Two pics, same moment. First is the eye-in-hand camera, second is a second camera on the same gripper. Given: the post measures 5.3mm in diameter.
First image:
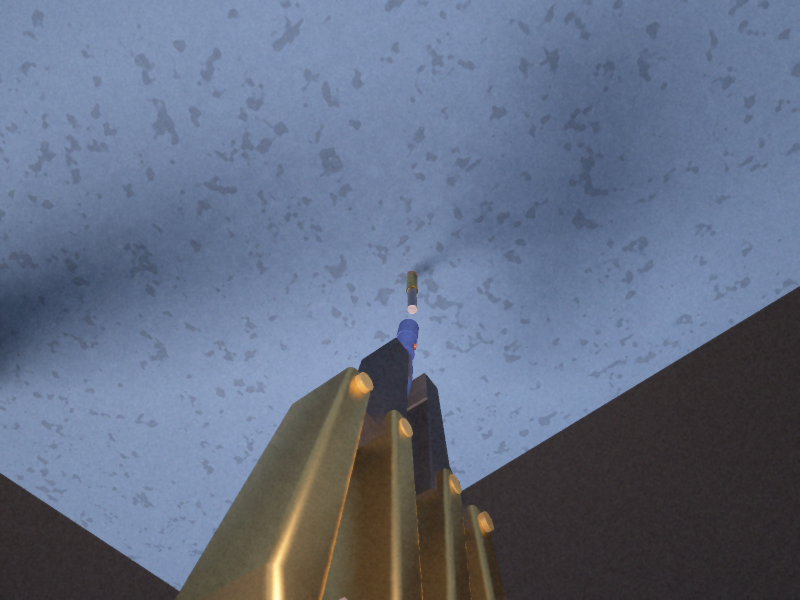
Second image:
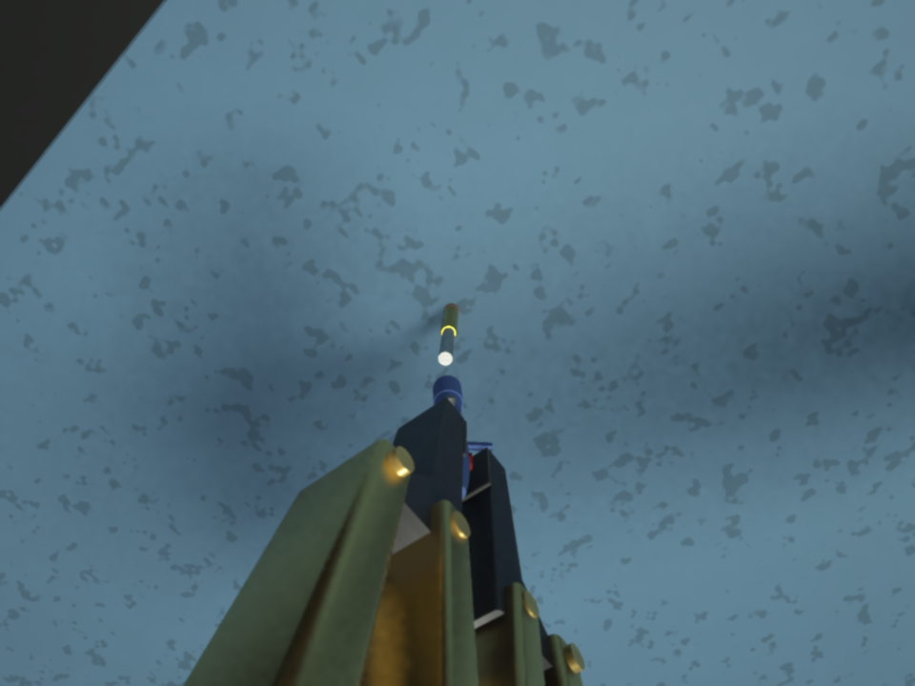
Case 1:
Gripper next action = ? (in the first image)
Swing the grasped workpiece's back end 4 degrees right, pivoting on its leading end. Shift the grasped workpiece 1.7 mm right and 0.5 mm away from the camera. Then push it straight on.
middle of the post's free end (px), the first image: [412, 309]
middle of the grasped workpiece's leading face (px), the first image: [408, 327]
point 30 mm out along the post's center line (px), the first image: [412, 333]
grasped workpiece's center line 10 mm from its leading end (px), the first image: [407, 337]
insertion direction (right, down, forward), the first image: [0.03, -0.34, 0.94]
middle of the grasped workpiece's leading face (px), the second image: [447, 388]
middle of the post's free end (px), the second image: [445, 358]
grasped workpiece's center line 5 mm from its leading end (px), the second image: [447, 394]
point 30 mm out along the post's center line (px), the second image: [440, 393]
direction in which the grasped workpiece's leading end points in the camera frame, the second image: [-0.03, -0.33, 0.94]
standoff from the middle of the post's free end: 24.5 mm
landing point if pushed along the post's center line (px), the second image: [449, 360]
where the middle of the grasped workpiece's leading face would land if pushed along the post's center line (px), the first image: [409, 308]
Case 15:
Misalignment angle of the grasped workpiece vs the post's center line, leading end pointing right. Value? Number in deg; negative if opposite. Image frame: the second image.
-4
